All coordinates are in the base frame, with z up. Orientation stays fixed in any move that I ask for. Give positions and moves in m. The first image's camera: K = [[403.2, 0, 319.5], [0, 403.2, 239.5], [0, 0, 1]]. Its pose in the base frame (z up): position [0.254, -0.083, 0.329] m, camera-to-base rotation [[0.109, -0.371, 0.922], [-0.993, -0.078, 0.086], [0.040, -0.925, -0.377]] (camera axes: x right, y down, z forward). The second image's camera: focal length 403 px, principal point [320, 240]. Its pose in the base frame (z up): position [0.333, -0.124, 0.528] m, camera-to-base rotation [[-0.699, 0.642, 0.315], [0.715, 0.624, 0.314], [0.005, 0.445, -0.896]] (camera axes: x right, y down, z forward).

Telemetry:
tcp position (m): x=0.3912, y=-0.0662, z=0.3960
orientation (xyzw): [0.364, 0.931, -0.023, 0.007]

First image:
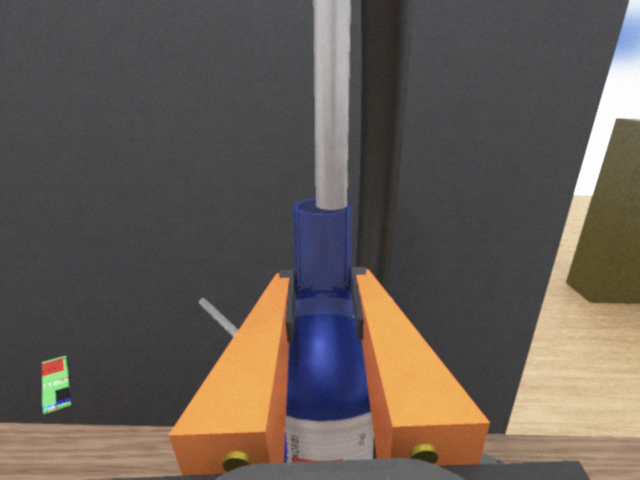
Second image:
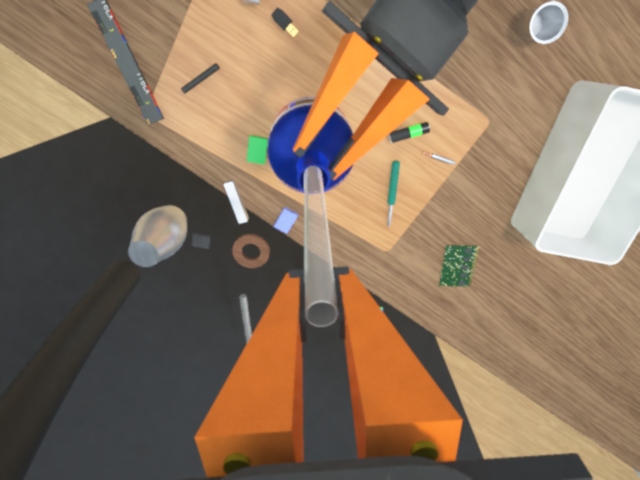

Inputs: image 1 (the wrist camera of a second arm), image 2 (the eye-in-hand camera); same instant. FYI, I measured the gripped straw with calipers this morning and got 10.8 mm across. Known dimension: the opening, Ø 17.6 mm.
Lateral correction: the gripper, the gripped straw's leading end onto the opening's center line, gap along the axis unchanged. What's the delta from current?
x=0.0027, y=0.0034, z=-0.0002

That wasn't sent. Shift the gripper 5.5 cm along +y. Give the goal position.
x=0.3912, y=-0.0112, z=0.3960

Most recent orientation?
[0.364, 0.931, -0.023, 0.007]
